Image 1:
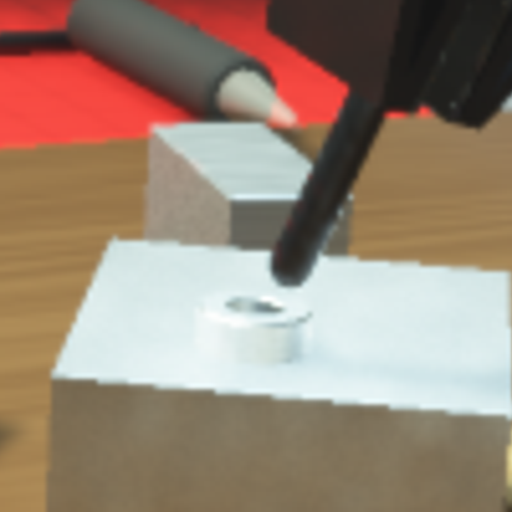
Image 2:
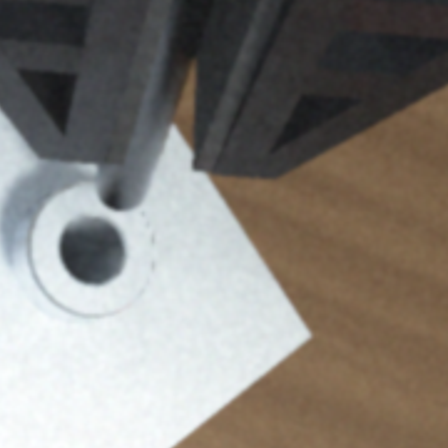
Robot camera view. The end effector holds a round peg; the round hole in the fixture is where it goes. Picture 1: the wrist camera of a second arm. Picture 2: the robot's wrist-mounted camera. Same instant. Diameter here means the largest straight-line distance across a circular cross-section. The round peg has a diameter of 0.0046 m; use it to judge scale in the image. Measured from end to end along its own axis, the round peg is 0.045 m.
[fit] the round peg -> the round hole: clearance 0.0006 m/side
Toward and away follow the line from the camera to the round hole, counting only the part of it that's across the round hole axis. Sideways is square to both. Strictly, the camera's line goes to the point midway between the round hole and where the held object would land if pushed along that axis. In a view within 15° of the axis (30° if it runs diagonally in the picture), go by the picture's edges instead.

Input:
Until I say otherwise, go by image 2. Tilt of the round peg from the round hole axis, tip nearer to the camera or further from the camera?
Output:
Further
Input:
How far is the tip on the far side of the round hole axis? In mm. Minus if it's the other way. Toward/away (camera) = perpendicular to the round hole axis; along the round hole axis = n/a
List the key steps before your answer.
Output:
Image 2: tip at (118, 196), round hole at (93, 249)
Image 1: tip at (281, 285), round hole at (255, 305)
Let g be the gap along the axis, d the offset away from image 2's camera, and s the offset downward in image 2
s ≈ -3.2 mm
In image 2 it looks 3.7 mm out along the axis: 0.37 g + 0.93 d + 0.03 s = 3.7
In image 1 it looks 2.2 mm out along the axis: 0.95 g - 0.29 d + 0.07 s = 2.2
Solving: g = 3.4 mm, d = 2.7 mm
So: 2.7
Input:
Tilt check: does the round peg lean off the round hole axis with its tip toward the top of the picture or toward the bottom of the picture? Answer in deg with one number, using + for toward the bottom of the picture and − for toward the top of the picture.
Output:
20
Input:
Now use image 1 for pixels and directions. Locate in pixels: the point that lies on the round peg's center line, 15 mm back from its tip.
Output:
(343, 154)
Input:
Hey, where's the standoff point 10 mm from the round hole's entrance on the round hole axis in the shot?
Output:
(262, 212)
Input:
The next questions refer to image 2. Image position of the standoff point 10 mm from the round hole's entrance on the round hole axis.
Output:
(136, 231)
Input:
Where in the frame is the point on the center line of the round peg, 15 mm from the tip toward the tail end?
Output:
(145, 106)
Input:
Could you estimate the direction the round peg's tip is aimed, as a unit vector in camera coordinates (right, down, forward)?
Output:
[-0.05, 0.28, 0.96]
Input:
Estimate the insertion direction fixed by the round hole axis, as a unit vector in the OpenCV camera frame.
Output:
[-0.28, 0.02, 0.96]
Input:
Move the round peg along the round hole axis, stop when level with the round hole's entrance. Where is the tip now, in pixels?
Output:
(104, 203)
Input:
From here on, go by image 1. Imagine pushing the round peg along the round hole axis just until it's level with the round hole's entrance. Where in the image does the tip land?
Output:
(279, 317)
